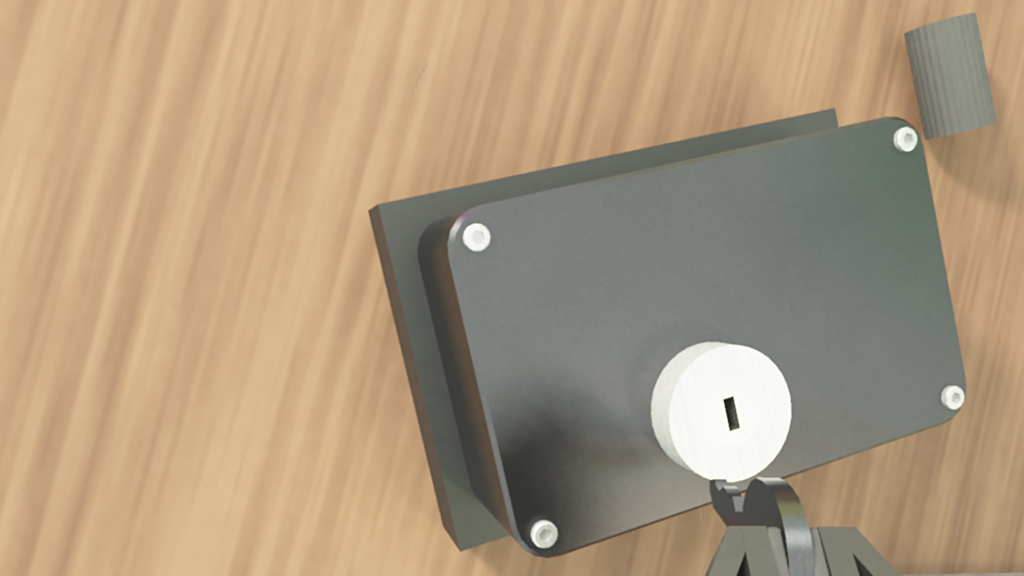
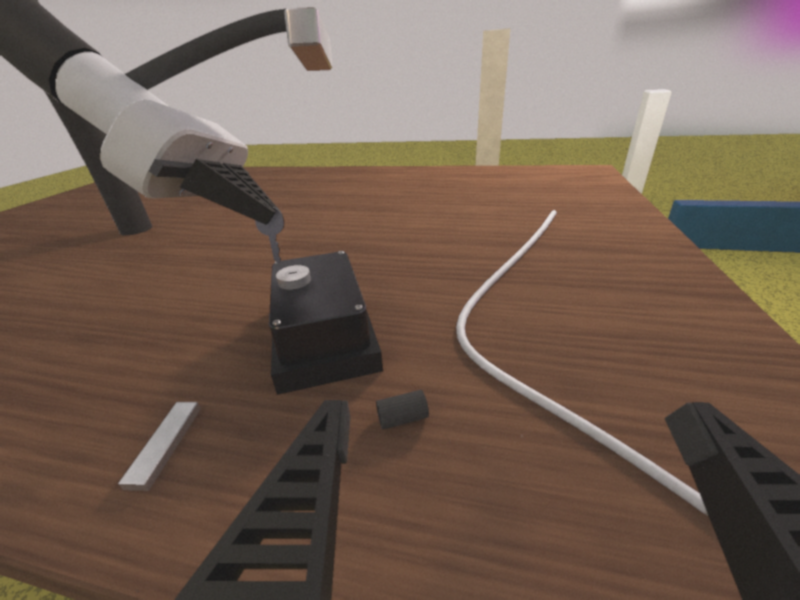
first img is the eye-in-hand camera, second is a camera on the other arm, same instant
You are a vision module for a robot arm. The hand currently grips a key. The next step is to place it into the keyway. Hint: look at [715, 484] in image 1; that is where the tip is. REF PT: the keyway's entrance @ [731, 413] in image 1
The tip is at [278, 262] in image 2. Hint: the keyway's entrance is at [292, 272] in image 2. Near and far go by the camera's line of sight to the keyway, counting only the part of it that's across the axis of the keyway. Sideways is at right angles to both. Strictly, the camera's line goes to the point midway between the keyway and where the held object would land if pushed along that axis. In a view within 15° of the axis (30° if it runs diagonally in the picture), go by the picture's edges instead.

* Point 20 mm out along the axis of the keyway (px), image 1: [796, 433]
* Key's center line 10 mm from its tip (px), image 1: [730, 504]
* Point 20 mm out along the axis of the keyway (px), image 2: [287, 249]
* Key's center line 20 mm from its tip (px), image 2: [273, 237]
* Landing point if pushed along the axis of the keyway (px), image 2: [280, 269]
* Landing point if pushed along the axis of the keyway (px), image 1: [697, 476]
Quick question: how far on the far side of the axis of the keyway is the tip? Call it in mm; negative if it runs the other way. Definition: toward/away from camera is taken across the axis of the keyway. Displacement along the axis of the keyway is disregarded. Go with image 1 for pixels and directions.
-2
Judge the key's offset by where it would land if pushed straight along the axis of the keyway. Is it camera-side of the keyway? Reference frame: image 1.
Yes.
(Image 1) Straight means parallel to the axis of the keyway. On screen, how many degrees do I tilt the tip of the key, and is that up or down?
9°, down
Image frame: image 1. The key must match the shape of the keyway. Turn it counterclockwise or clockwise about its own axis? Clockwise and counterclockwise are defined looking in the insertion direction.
Counterclockwise
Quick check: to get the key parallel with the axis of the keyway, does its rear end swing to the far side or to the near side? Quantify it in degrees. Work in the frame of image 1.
Far side, 13°
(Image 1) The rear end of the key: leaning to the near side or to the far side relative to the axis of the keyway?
Near side
